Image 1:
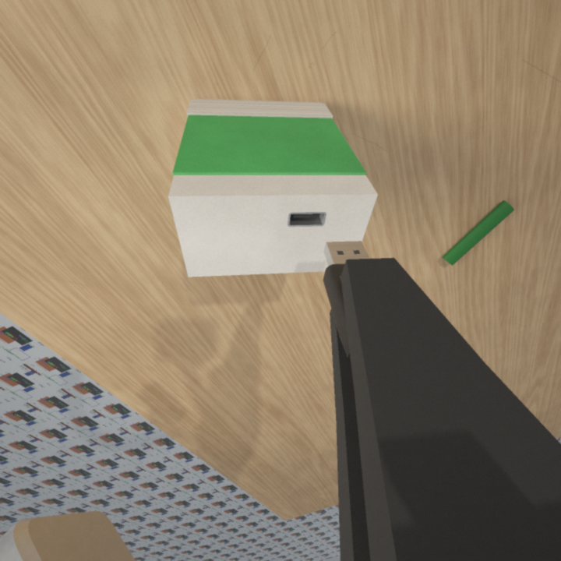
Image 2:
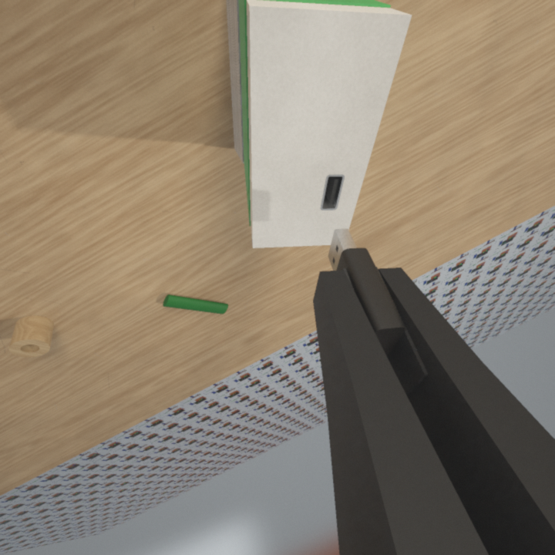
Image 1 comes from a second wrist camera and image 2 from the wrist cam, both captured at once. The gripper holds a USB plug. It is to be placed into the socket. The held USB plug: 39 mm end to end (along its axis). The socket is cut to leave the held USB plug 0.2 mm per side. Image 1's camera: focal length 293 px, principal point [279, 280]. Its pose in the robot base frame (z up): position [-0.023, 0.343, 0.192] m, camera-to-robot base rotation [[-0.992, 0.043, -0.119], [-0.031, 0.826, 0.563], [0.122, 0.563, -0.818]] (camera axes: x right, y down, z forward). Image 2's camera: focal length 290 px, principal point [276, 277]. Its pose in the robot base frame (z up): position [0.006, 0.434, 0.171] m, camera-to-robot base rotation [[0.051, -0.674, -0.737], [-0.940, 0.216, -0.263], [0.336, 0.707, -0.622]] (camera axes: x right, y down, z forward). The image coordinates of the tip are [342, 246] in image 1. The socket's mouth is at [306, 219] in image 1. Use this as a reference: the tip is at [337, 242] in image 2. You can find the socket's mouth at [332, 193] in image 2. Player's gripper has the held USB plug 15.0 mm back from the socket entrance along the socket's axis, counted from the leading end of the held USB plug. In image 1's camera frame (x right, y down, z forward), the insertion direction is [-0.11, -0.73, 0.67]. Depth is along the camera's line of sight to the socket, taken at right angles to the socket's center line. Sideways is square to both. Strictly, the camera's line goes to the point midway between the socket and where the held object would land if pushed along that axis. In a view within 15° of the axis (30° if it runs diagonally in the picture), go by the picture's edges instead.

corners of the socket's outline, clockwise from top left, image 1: [290, 213], [324, 213], [322, 224], [289, 225]
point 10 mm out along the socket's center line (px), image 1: [312, 237]
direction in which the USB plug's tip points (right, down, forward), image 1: [-0.11, -0.72, 0.68]
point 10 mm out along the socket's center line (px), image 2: [339, 210]
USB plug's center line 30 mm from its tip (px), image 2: [368, 317]
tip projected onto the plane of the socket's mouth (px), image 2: [326, 215]
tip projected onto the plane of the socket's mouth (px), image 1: [331, 219]
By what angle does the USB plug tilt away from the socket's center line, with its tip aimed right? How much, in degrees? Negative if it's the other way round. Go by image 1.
-0.4
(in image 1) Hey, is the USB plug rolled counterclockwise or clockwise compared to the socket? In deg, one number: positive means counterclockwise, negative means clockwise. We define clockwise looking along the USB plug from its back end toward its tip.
0.0
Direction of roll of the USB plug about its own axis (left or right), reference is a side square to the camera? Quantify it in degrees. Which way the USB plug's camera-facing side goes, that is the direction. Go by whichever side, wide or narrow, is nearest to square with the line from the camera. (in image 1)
right, 28.0°
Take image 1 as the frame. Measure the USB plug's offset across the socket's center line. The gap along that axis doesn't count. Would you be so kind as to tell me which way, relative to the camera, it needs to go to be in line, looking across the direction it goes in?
Toward the camera
